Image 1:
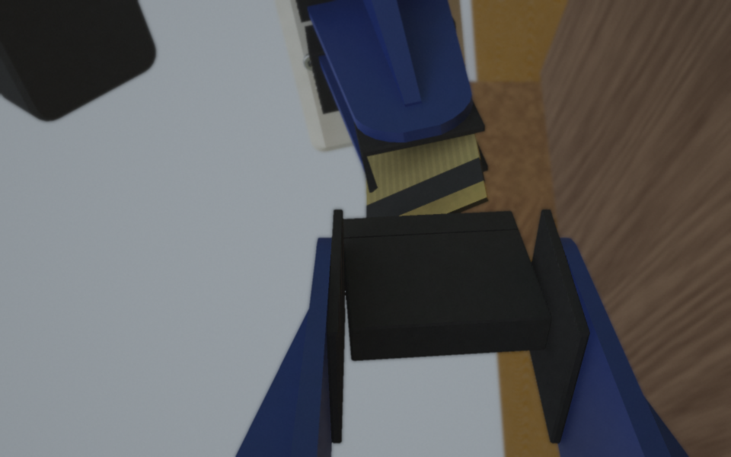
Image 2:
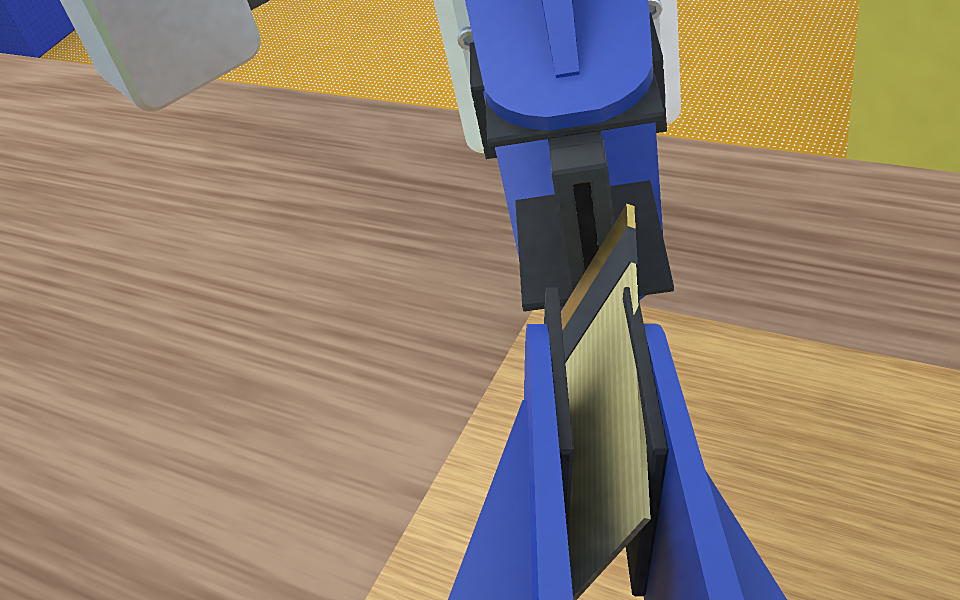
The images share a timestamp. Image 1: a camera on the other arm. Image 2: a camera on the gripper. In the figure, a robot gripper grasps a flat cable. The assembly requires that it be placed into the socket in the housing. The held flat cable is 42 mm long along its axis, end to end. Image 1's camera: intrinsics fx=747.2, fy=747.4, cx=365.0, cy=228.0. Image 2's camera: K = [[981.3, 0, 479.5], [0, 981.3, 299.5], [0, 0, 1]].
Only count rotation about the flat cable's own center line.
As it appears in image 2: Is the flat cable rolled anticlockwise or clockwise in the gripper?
clockwise
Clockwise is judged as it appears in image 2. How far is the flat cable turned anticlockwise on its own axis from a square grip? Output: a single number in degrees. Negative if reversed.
-20
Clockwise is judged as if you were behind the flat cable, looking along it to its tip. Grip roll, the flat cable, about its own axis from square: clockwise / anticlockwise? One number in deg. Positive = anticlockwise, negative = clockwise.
-20
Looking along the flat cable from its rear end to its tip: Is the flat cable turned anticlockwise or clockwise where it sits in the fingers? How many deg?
clockwise, 20 deg
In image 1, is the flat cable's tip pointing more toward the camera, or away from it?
toward
